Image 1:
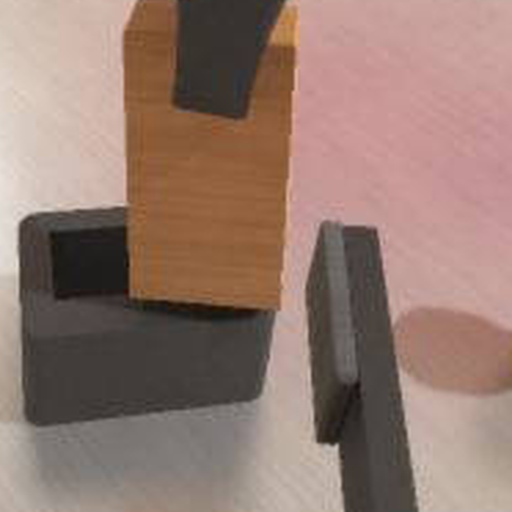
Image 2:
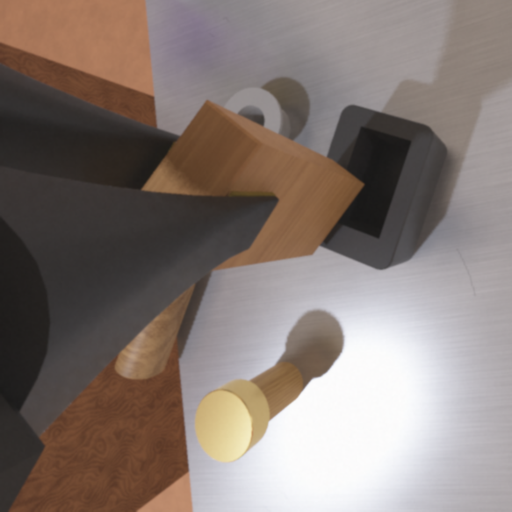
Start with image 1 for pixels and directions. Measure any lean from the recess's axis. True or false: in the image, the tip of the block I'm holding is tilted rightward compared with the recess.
True
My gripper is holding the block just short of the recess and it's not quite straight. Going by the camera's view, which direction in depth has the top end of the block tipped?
Away from the camera
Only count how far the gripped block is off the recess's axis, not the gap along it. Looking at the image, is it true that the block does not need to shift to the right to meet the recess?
Yes
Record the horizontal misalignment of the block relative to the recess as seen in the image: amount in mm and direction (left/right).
21.0 mm right
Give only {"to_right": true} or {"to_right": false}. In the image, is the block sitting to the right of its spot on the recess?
{"to_right": true}
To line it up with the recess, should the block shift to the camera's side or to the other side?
the other side
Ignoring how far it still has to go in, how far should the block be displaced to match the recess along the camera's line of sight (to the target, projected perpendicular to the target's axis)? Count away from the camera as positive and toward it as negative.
+11.8 mm
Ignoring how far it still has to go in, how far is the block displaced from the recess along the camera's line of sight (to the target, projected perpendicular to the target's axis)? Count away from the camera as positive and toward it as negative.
-11.8 mm
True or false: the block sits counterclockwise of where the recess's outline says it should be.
False.
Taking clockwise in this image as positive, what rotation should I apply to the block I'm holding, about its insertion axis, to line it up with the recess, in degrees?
-17.7°
